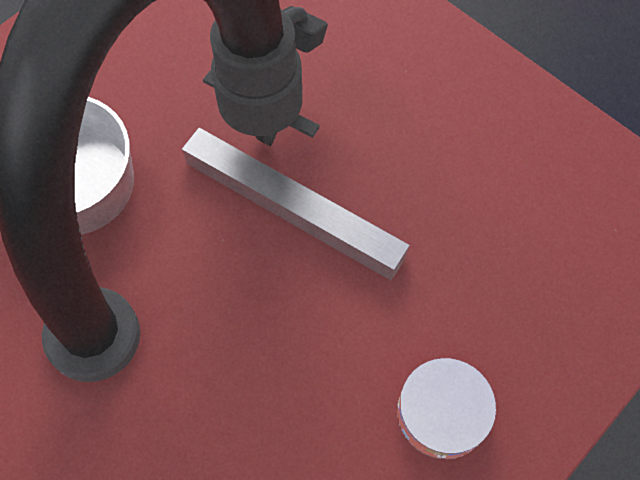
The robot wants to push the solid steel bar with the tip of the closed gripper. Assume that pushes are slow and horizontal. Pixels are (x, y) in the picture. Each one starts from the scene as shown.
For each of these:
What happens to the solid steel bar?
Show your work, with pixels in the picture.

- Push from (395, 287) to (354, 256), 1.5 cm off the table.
Center of mass: (293, 202)
Looking along the push, its line passes 0.7 cm left of the center of mass.
The fingertip meets that side 82° from head-on, so it slides along it, and the force ends up near the center of mass.
Answer: It slides along with almost no turn.

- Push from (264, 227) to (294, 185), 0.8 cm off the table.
Center of mass: (293, 202)
Looking along the push, its line passes 1.2 cm left of the center of mass.
Pushing on the left turns it clockwise.
Answer: It slides, and turns clockwise by about 10° (seen from above).

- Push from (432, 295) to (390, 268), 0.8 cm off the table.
Center of mass: (293, 202)
The line of the push goes through the center of mass.
That leaves almost no lever to turn it.
Answer: It slides along with almost no turn.

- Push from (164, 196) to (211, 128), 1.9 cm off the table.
Center of mass: (293, 202)
Looking along the push, its line passes 11.8 cm left of the center of mass.
Pushing on the left turns it clockwise.
Answer: It slides, and turns clockwise by about 15° (seen from above).

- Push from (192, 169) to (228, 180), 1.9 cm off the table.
Center of mass: (293, 202)
Looking along the push, its line passes 0.1 cm left of the center of mass.
That leaves almost no lever to turn it.
Answer: It slides along with almost no turn.
